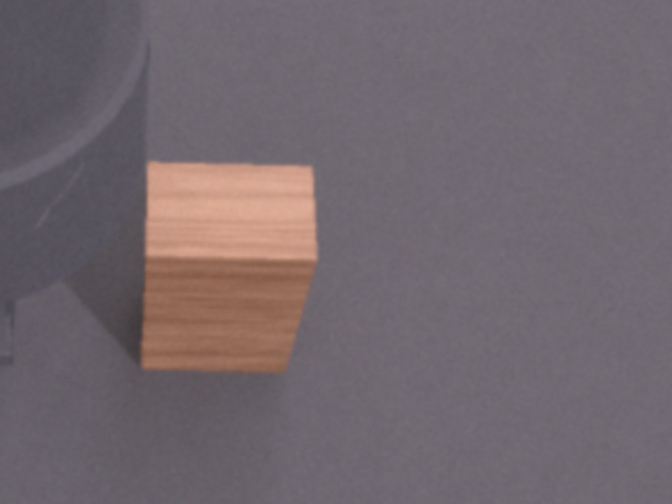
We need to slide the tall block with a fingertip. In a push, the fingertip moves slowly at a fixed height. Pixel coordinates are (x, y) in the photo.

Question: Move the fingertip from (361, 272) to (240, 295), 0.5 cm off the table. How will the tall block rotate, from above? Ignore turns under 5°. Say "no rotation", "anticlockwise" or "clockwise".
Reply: anticlockwise

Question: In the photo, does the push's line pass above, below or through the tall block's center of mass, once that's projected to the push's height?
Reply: Above it

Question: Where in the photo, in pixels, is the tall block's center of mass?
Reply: (221, 274)

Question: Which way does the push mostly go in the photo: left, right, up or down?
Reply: left
